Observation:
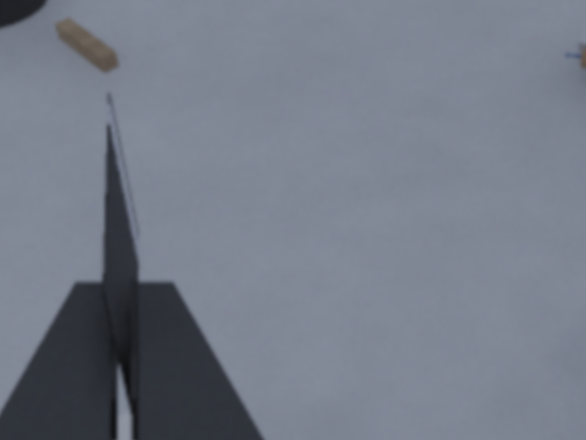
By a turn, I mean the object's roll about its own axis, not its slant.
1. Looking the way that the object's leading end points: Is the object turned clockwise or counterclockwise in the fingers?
counterclockwise

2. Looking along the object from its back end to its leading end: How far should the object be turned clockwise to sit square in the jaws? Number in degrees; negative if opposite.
+10

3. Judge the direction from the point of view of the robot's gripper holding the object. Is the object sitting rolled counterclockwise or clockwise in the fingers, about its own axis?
counterclockwise
